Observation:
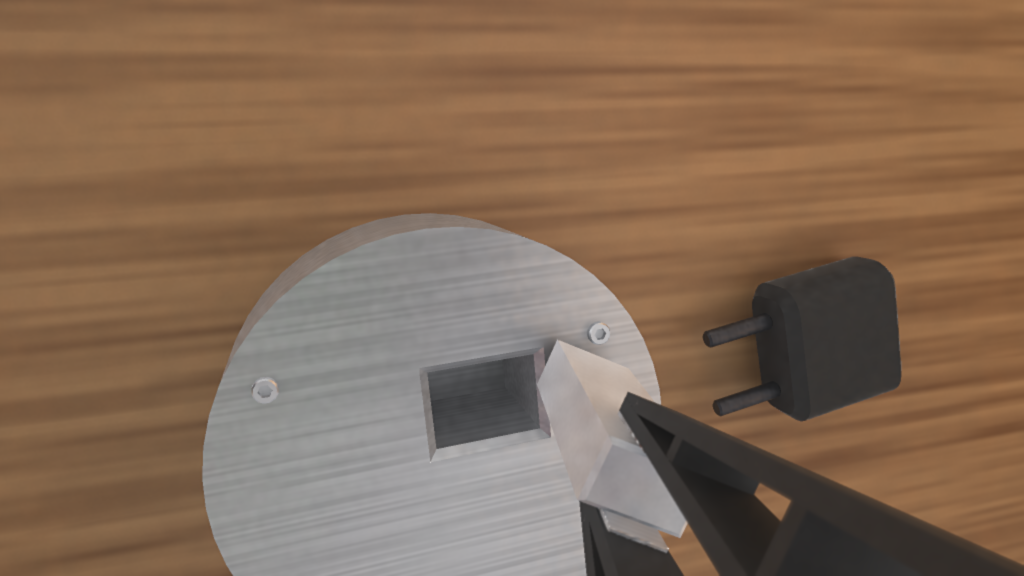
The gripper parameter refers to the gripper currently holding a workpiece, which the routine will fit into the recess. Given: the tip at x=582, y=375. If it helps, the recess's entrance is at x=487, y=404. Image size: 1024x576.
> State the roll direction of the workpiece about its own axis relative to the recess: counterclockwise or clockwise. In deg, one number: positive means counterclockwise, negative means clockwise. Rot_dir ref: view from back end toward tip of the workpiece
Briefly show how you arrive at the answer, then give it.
Across its tip, its midline runs from x=573, y=393 to x=590, y=356
Matched to the recess, that would run from x=583, y=395 to x=580, y=355
So it's rolled about 29° clockwise
Answer: -29
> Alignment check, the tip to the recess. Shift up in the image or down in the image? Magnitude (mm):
Down, 5.5 mm
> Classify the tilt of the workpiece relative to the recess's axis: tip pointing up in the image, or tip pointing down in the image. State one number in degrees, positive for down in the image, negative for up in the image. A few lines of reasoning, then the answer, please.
Tip at x=582, y=375
30 mm back along its center line: x=614, y=433
If it were straight, that would be at x=650, y=430
The difference has a component of 1.0 px down in the image
At about 5.87 px/mm, that's 1.0 / 5.87 = 0.2 mm
Its back end leans asin(0.2 / 30) = 0° that way
Answer: 0
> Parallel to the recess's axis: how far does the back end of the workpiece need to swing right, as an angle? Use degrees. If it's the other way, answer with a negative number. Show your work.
Tip at x=582, y=375
30 mm back along its center line: x=614, y=433
If it were straight, that would be at x=650, y=430
The difference has a component of 34.0 px left
At about 5.73 px/mm, that's 34.0 / 5.73 = 5.9 mm
Its back end leans asin(5.9 / 30) = 11° that way, so its tip points right
Answer: 11
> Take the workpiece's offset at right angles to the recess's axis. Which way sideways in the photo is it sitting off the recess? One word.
right
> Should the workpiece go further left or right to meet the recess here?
left
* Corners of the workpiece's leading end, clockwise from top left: x=558, y=343, x=622, y=369, x=604, y=406, x=541, y=381
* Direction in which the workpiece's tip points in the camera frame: [-0.08, -0.19, 0.98]
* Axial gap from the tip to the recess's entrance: 3.5 mm
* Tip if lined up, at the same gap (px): x=491, y=410
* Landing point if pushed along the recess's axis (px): x=575, y=370
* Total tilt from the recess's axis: 11°
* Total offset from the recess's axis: 19.6 mm
